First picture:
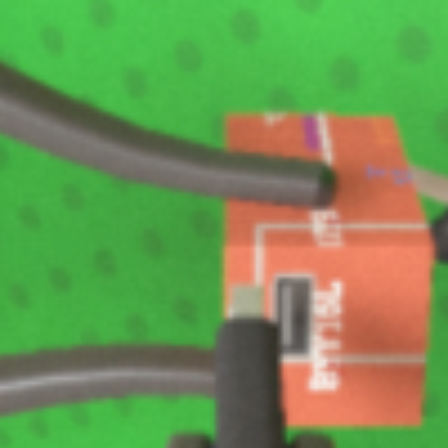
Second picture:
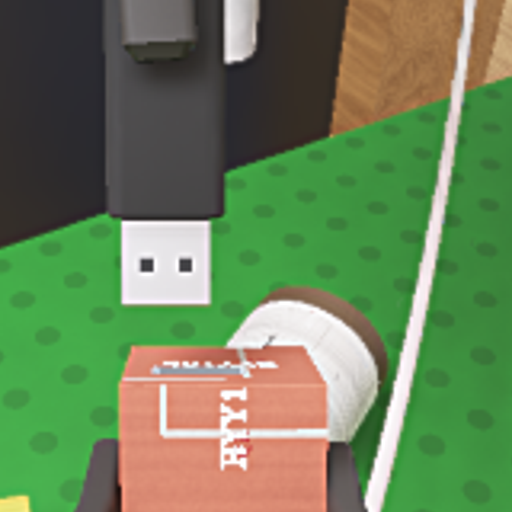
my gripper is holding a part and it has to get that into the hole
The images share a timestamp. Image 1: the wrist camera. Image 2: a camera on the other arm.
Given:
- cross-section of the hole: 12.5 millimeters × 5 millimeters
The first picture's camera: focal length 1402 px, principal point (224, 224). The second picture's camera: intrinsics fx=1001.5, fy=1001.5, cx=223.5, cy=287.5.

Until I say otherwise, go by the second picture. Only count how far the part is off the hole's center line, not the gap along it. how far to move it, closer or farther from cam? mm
farther, 6.7 mm

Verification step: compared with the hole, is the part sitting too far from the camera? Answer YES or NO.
NO

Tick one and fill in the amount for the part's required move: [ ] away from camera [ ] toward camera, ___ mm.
Away from camera, 6.7 mm

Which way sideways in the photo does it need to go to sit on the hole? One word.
right

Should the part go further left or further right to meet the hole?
right
